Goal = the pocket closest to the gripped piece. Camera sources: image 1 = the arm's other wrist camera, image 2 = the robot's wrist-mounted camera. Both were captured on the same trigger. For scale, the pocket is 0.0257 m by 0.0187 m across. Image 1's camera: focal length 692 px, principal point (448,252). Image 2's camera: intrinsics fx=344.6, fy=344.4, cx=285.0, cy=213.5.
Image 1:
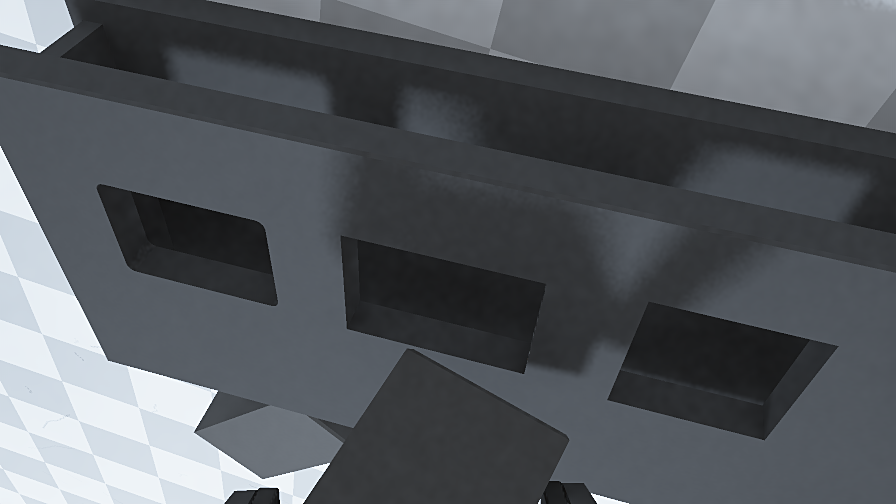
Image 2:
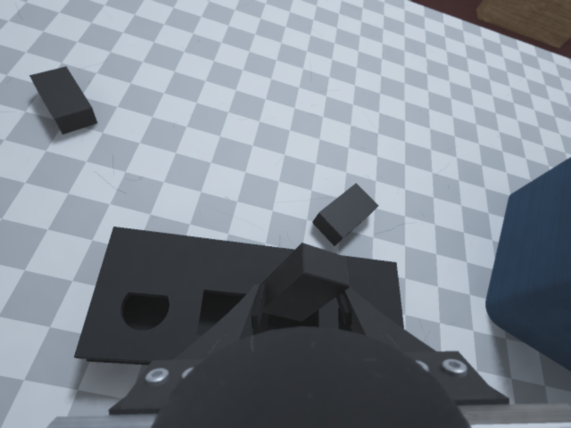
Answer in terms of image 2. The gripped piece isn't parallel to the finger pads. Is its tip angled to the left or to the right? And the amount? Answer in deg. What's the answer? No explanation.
31.7 degrees left
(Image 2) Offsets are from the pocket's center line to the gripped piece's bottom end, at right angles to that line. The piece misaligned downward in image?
No
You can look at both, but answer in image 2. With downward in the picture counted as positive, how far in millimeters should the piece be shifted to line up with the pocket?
+5.9 mm
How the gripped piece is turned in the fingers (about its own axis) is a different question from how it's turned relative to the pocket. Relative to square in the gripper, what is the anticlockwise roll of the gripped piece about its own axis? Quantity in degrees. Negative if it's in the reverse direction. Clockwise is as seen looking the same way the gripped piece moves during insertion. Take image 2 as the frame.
-0.8
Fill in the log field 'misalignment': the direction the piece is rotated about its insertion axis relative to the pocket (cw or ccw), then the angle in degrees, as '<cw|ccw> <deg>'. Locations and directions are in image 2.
cw 2.4
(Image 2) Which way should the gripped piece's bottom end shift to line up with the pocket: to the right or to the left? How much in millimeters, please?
8.7 mm right
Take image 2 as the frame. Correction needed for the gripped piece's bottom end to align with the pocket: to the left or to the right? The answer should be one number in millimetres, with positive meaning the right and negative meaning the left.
8.7
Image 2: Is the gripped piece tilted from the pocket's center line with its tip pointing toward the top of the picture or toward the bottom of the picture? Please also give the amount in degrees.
12.0 degrees down
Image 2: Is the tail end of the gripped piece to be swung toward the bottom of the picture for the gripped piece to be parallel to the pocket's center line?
yes
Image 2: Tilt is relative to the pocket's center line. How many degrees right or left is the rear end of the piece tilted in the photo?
15.8° right.
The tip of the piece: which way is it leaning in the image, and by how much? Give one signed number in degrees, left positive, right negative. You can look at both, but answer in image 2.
15.8°
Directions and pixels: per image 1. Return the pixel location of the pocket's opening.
(437,308)
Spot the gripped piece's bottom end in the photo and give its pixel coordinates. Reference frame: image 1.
(484,408)
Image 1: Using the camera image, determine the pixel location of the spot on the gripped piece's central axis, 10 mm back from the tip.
(443,479)
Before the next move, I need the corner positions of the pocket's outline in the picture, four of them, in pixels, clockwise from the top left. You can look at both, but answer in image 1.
(340,235), (546,284), (524,374), (346,329)
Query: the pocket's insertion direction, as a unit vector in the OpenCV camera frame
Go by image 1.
[0.25, -0.68, 0.68]
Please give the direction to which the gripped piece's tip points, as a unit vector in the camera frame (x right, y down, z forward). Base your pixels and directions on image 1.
[0.51, -0.74, 0.45]
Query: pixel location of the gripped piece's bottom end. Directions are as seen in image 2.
(281,302)
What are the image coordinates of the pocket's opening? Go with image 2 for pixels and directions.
(294,319)
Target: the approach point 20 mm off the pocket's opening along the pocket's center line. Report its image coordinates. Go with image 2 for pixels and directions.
(305,311)
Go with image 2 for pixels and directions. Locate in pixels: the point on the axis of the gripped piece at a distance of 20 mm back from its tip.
(302,284)
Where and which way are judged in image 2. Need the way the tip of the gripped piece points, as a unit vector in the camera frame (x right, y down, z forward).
[-0.48, 0.57, 0.66]
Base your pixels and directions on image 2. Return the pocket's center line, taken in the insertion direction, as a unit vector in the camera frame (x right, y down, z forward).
[-0.23, 0.44, 0.87]
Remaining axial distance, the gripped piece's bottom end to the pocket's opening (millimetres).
9.3 mm
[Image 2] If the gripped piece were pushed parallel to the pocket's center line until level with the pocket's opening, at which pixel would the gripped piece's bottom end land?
(277,306)
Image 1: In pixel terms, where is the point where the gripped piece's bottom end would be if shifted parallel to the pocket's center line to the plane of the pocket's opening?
(499,350)
